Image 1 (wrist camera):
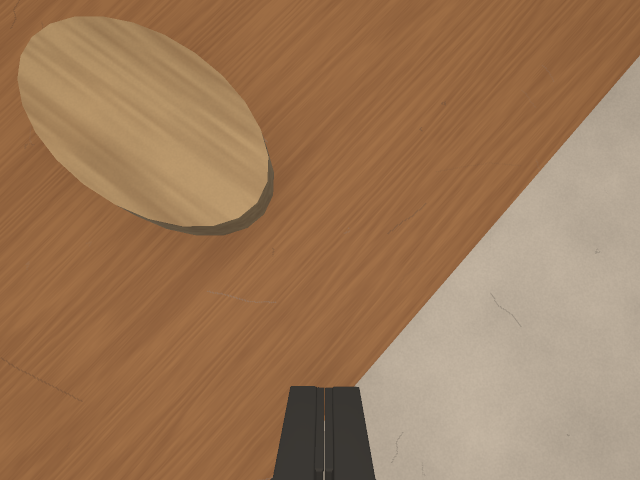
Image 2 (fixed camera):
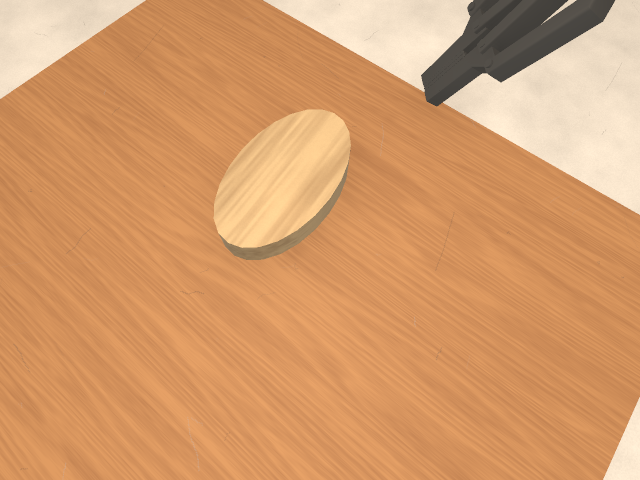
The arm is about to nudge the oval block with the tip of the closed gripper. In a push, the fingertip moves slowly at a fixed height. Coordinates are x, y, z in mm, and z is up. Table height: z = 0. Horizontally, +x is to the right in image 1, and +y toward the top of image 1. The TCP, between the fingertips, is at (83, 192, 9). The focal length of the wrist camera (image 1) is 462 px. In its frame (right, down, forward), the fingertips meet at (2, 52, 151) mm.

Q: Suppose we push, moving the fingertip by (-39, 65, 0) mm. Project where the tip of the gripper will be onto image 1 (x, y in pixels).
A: (213, 205)

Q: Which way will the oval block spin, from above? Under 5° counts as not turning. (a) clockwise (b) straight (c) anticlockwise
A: b
